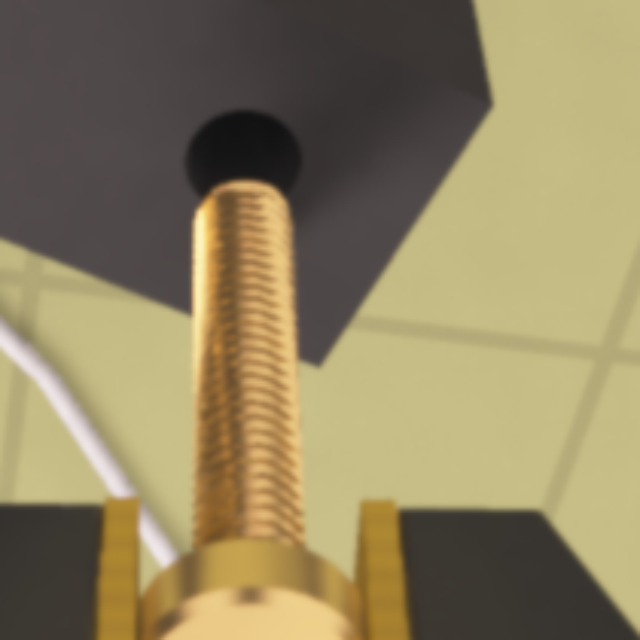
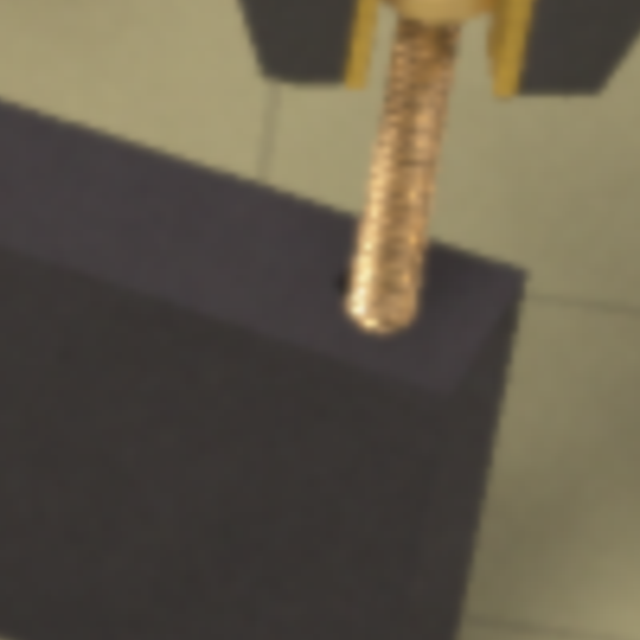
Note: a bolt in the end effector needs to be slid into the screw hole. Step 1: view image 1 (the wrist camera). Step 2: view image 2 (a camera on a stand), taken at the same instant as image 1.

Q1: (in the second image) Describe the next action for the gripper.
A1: Shift the bolt 0.9 mm to the left and 3.8 mm further from the camera. Then push it straight in.
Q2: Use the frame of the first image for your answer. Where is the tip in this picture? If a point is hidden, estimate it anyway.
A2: (243, 219)
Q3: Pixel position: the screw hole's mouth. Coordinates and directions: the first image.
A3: (242, 162)
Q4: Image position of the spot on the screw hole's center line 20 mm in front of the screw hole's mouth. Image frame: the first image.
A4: (245, 356)
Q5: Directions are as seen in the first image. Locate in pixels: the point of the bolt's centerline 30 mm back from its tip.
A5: (248, 533)
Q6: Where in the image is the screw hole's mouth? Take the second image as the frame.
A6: (374, 287)
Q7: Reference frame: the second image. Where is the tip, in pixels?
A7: (380, 312)
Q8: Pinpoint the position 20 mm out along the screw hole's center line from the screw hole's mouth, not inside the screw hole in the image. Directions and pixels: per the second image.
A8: (403, 115)
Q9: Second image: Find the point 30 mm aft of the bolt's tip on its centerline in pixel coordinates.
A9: (424, 49)
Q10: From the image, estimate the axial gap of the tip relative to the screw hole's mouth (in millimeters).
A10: 0.1 mm
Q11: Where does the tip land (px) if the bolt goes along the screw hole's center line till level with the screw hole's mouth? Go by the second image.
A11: (380, 313)
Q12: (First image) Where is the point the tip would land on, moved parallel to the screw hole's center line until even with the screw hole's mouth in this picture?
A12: (243, 217)
